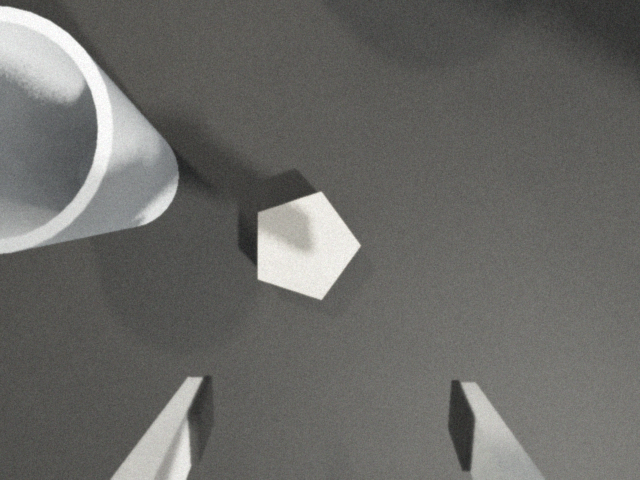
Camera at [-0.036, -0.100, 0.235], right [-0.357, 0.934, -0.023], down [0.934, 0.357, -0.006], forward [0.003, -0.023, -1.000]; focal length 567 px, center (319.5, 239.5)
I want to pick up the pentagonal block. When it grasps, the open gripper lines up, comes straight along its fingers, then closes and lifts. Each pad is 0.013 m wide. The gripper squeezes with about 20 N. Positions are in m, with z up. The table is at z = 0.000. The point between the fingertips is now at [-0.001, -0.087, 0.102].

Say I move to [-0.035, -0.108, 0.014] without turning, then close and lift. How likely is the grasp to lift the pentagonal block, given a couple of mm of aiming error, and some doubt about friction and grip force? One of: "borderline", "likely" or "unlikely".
likely
